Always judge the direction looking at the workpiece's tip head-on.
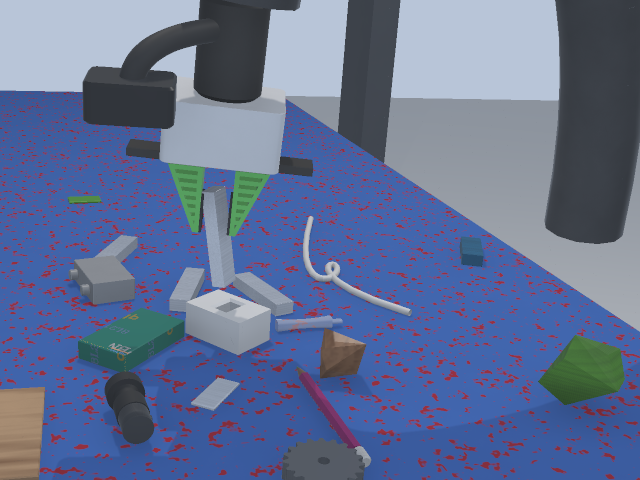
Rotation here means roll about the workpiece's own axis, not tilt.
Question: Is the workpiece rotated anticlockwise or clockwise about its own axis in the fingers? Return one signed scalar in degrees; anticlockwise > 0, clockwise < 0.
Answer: 27

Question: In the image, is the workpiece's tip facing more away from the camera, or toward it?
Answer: Away
